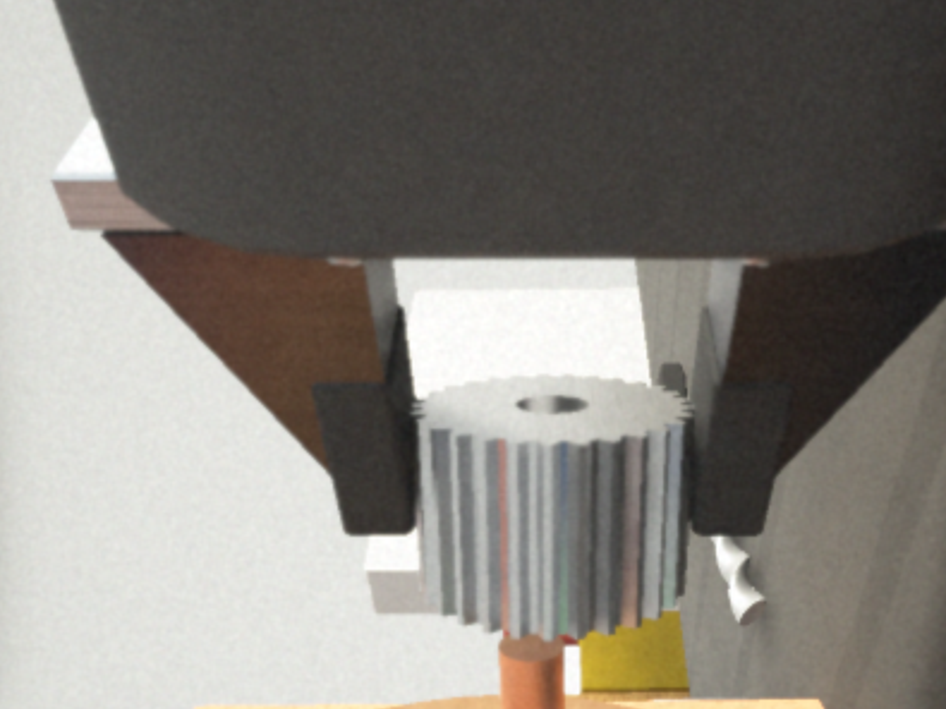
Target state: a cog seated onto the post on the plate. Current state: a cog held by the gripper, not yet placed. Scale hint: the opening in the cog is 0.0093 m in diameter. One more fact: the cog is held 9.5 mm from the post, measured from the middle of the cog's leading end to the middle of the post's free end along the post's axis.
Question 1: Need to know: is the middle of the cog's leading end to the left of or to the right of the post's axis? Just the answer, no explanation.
Right
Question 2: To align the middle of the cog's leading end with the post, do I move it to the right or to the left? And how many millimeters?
Left, 3 mm
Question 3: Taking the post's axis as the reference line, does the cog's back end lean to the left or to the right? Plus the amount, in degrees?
Right, 1°
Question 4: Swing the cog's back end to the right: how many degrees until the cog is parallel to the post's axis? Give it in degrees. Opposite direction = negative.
-1
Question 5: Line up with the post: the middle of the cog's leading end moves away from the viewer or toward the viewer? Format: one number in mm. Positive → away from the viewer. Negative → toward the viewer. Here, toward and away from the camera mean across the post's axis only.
-1
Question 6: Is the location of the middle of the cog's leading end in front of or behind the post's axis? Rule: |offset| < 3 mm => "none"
none
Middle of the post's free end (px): (531, 645)
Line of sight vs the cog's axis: 66°
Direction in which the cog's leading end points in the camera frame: [0.00, 0.94, 0.35]
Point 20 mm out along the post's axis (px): (528, 507)
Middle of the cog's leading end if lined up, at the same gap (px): (530, 581)
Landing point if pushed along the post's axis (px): (553, 641)
